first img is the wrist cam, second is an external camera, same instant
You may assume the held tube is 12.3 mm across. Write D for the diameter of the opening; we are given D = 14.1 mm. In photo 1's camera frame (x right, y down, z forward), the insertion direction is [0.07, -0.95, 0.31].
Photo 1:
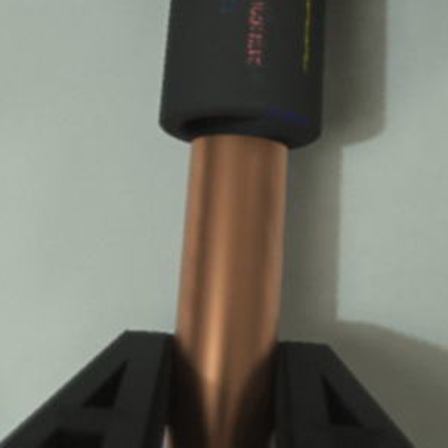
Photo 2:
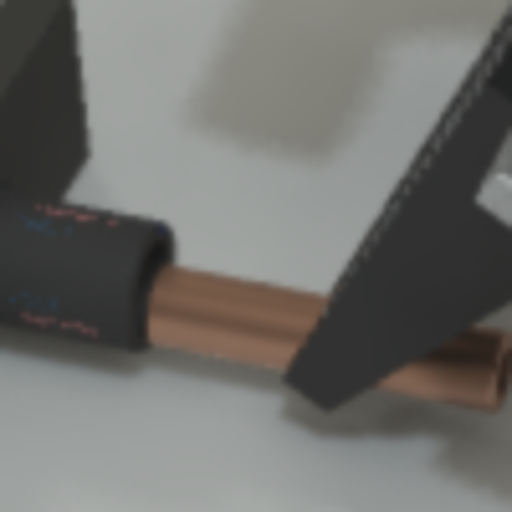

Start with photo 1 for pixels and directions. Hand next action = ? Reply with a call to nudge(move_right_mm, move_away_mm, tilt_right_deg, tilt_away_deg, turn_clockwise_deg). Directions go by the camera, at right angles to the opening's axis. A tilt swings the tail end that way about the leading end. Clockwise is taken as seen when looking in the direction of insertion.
nudge(-0.1, -2.8, 0, 0, 0)
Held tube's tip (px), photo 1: [239, 148]
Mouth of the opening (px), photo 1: [239, 132]
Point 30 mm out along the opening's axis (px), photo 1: [222, 388]
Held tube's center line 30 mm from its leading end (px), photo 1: [222, 399]
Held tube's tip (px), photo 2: [162, 304]
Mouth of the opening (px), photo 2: [153, 288]
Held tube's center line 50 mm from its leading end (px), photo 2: [481, 368]
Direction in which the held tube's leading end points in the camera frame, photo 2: [-0.95, -0.18, 0.26]
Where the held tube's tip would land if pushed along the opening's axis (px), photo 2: [154, 302]
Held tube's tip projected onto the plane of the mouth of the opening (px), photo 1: [239, 138]
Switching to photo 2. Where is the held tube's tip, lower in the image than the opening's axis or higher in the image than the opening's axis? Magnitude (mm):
Lower, 2 mm
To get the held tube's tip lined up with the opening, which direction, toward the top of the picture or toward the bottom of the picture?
Up
